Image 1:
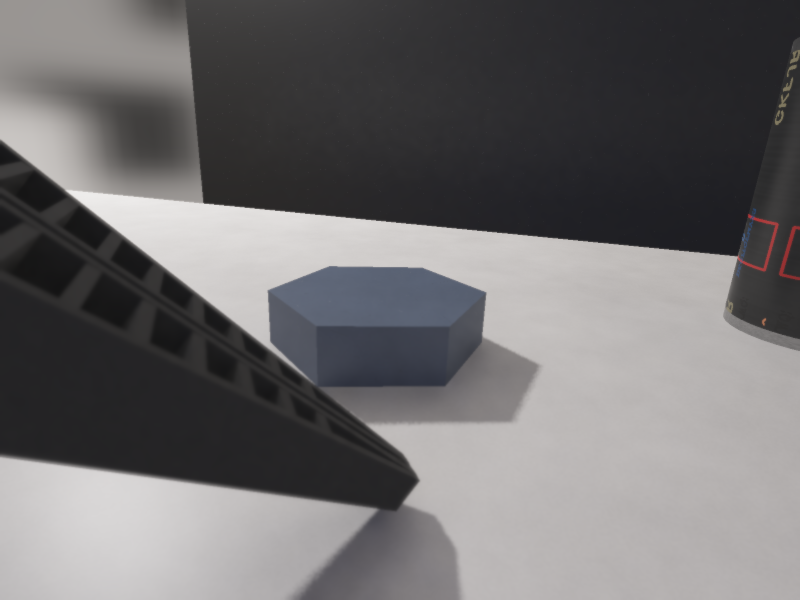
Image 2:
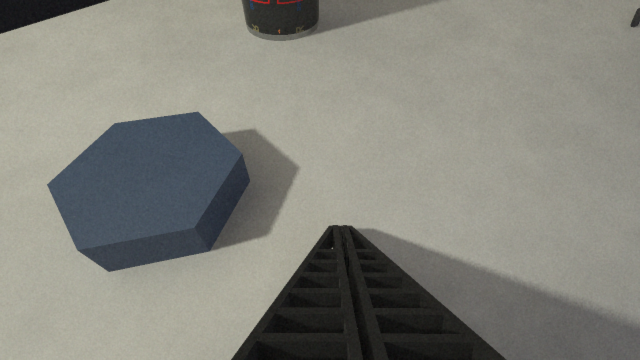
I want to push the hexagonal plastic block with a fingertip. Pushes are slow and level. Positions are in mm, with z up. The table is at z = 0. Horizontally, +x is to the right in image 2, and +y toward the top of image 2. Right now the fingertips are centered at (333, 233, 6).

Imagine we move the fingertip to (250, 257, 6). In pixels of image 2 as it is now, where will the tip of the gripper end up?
(172, 191)

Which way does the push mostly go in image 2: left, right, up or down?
left

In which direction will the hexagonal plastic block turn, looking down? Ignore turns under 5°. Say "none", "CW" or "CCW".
none
